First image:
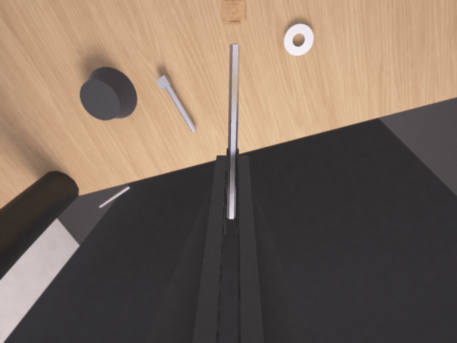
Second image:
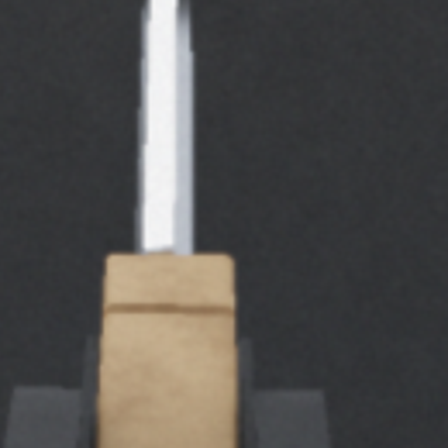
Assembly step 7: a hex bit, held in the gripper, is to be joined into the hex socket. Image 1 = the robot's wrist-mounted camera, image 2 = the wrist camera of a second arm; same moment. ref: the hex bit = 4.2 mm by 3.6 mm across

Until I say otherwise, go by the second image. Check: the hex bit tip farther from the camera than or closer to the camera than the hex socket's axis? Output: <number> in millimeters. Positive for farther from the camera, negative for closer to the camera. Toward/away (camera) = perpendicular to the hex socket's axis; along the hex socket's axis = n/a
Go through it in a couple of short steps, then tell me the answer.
The second image: leading end at (162, 268), hex socket at (168, 312)
The first image: leading end at (235, 44), hex socket at (233, 21)
Let g be the gap along the axis, d the offset away from the second image's camera, and s the offset to the right in the second image
s ≈ -0.5 mm
In the second image it looks 3.2 mm out along the axis: 0.56 g - 0.83 d = 3.2
In the first image it looks 7.7 mm out along the axis: 0.98 g + 0.19 d + 0.02 s = 7.7
Solving: g = 7.6 mm, d = 1.3 mm
Answer: 1.3

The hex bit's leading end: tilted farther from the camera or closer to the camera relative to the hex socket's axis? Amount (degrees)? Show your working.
Leading end at (162, 268)
30 mm back along its center line: (166, 68)
If it were straight, that would be at (166, 76)
The difference has a component of 8.5 px closer to the camera
At about 10.8 px/mm, that's 8.5 / 10.8 = 0.8 mm
Its tail end leans asin(0.8 / 30) = 2° that way, so its leading end points farther from the camera
Answer: 2 degrees farther

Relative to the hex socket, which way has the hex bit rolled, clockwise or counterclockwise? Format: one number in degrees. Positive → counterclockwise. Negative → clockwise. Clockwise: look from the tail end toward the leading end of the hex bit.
19
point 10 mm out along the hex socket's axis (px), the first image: (233, 50)
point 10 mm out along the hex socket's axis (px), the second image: (169, 236)
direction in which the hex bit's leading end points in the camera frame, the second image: [-0.02, 0.66, -0.75]
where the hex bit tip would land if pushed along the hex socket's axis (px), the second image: (161, 327)
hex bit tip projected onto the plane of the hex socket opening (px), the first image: (235, 22)
